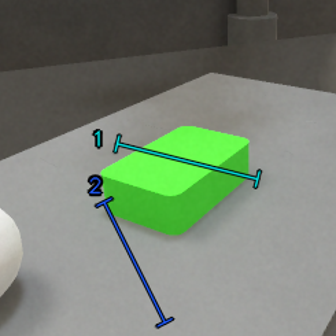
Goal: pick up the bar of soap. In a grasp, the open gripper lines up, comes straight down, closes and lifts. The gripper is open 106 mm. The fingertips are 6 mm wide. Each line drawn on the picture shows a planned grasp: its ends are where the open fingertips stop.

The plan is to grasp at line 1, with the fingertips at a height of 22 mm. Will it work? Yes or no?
Yes
